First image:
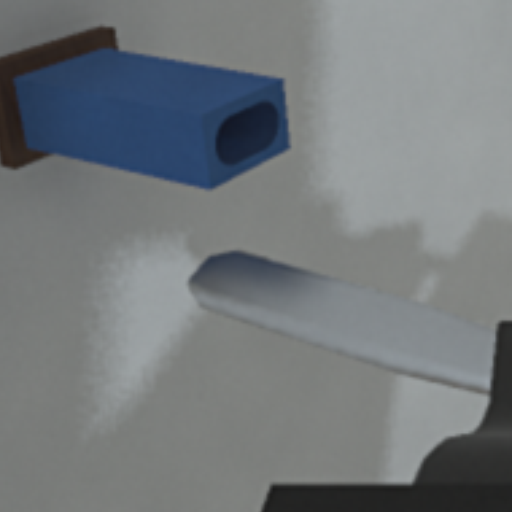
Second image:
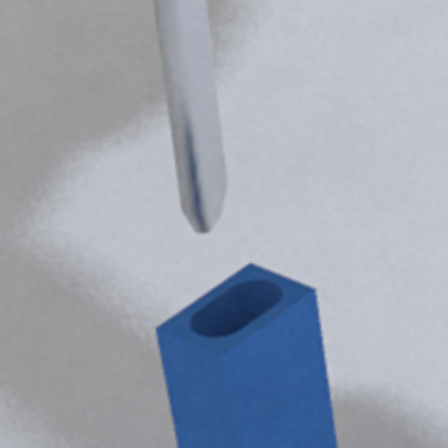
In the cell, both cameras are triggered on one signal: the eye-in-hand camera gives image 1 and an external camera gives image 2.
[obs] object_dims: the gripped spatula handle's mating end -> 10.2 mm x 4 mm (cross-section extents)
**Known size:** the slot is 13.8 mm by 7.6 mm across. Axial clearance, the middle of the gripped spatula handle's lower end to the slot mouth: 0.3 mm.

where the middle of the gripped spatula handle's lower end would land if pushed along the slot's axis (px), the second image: x=208, y=224

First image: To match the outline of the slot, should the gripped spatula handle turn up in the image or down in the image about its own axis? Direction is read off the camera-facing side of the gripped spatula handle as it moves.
up

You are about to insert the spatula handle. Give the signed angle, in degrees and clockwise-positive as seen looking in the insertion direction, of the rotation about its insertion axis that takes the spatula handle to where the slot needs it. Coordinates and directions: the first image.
+23°
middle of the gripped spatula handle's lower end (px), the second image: x=208, y=222

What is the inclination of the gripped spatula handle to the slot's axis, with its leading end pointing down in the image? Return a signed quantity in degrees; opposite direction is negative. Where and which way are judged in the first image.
-1

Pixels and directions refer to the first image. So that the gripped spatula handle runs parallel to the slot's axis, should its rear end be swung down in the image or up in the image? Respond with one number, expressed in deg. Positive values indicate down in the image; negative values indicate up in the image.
-1
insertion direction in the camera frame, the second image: [0.02, 0.81, 0.58]
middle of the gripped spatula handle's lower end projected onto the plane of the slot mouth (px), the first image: x=200, y=272
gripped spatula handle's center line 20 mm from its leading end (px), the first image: x=311, y=306
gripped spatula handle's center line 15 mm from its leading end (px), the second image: x=195, y=124
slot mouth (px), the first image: x=248, y=132
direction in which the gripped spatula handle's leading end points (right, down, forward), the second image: [-0.01, 0.83, 0.55]
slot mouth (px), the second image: x=236, y=308

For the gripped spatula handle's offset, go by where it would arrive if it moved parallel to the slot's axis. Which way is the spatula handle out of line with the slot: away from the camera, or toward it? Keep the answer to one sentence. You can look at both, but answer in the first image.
It is out of line toward the camera.

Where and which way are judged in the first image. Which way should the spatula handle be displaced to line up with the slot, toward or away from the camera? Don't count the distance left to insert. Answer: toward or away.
away
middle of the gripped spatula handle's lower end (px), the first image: x=202, y=272

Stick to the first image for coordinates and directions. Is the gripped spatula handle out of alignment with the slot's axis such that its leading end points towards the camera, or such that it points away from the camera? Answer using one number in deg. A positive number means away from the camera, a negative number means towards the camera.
2
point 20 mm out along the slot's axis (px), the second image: x=214, y=174

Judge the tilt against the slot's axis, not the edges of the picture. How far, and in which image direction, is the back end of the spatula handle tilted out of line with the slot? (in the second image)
2° to the right

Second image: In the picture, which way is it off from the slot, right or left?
left

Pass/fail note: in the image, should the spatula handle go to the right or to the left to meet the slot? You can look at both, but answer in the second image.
To the right

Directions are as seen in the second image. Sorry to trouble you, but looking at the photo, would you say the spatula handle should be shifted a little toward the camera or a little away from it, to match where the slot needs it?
toward

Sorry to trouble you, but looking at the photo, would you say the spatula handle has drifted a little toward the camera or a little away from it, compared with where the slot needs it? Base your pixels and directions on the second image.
away
